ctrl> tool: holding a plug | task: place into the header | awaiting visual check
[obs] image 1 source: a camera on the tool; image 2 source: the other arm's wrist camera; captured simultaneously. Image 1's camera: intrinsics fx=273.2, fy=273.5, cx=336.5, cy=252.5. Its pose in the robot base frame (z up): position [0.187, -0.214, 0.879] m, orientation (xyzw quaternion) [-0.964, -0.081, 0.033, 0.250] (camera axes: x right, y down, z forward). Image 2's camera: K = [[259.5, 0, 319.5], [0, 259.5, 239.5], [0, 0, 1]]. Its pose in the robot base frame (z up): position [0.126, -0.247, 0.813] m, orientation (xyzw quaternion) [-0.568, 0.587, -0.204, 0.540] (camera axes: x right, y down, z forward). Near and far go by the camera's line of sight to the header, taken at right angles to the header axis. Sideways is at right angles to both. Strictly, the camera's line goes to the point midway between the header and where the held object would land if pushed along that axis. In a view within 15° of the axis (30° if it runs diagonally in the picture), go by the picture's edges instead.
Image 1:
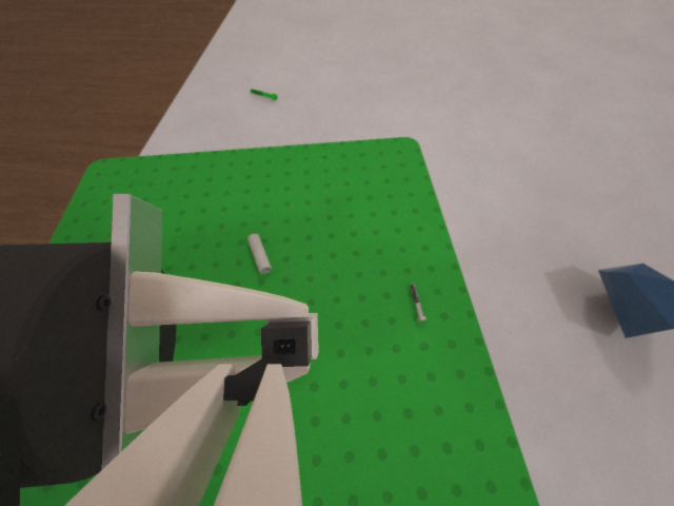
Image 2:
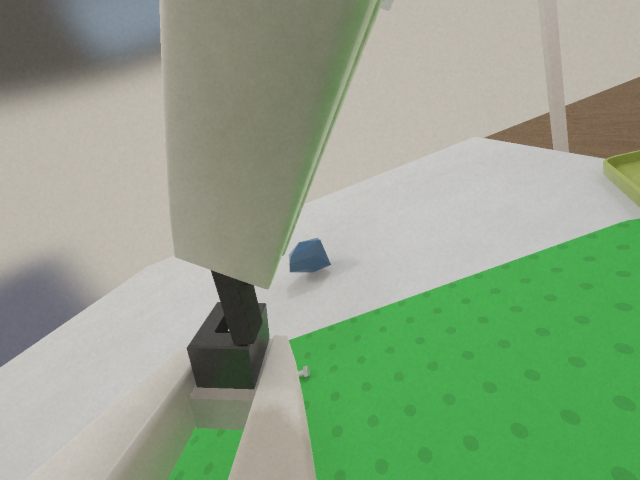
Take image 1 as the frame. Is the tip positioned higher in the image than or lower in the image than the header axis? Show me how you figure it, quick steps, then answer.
Tip at (272, 365), header at (284, 347)
Gap along the axis ≈ 0.4 mm
Pushed straight in, it lands at (272, 364)
Its miss has a component of 17.8 px toward the bottom of the picture
Scale that way ≈ 3.12 px/mm
Offset = 17.8 / 3.12 = 5.7 mm
Answer: Lower
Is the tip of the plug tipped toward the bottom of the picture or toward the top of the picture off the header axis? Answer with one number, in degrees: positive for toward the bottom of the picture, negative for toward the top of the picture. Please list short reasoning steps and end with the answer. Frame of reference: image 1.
Tip at (272, 365)
20 mm back along its center line: (252, 380)
If it were straight, that would be at (253, 389)
The difference has a component of 8.4 px toward the top of the picture
At about 4.06 px/mm, that's 8.4 / 4.06 = 2.1 mm
Its rear end leans asin(2.1 / 20) = 6° that way, so its tip points toward the bottom of the picture
Answer: 6
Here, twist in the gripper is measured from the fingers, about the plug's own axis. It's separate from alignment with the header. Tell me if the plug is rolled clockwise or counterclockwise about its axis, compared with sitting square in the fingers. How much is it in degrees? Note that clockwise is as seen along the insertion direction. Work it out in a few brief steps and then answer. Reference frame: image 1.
Across its tip, its midline runs from (272, 372) to (272, 357)
Square in the fingers, that would run from (272, 372) to (272, 357)
So it's rolled about 0°
Answer: 0°
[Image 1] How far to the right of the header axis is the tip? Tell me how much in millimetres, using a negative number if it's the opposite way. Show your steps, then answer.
Tip at (272, 365), header at (284, 347)
Gap along the axis ≈ 0.4 mm
Pushed straight in, it lands at (272, 364)
Its miss has a component of 11.3 px left
Scale that way ≈ 3.01 px/mm
Offset = 11.3 / 3.01 = 3.8 mm
Answer: -3.8
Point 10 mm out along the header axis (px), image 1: (277, 355)
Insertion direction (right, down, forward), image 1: [0.01, 0.10, 0.99]
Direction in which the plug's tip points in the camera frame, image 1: [0.02, 0.20, 0.98]
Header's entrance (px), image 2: (230, 321)
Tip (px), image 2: (249, 333)
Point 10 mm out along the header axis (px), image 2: (224, 284)
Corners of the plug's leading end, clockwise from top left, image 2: (244, 322), (263, 321), (254, 345), (233, 345)
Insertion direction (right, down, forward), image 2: [0.01, 0.92, 0.38]
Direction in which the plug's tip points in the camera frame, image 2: [0.11, 0.92, 0.38]
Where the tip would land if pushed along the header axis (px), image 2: (249, 334)
